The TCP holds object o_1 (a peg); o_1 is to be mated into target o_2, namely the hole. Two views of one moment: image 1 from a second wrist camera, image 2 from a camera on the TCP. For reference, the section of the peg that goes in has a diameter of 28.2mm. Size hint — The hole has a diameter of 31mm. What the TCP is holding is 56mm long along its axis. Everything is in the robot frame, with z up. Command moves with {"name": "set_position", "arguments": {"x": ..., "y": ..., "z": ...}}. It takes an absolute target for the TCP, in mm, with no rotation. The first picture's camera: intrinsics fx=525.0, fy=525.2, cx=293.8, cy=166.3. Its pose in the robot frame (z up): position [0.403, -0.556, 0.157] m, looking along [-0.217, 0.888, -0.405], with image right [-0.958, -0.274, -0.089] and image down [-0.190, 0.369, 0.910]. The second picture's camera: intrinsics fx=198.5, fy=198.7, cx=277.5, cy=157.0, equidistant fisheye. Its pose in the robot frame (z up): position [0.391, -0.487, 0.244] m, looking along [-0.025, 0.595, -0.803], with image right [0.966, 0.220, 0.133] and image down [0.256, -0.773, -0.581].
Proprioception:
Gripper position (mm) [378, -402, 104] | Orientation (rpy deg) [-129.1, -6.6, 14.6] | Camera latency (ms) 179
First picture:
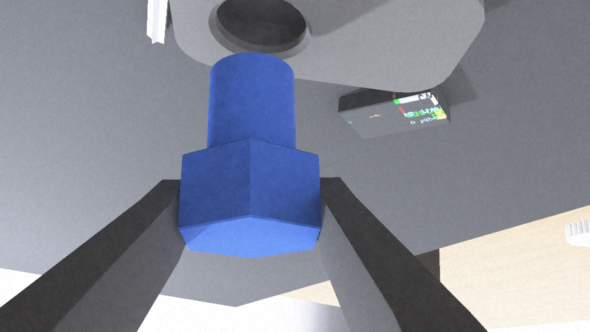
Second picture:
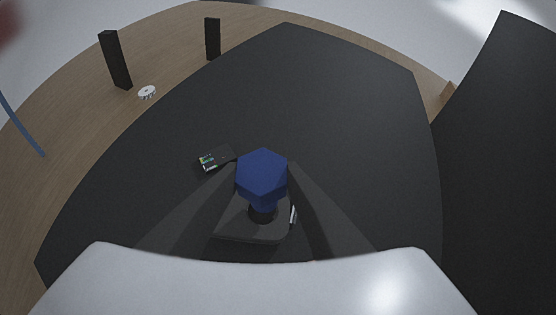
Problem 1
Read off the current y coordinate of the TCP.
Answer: -402 mm

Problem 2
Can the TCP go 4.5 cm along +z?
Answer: {"name": "set_position", "arguments": {"x": 378, "y": -402, "z": 149}}
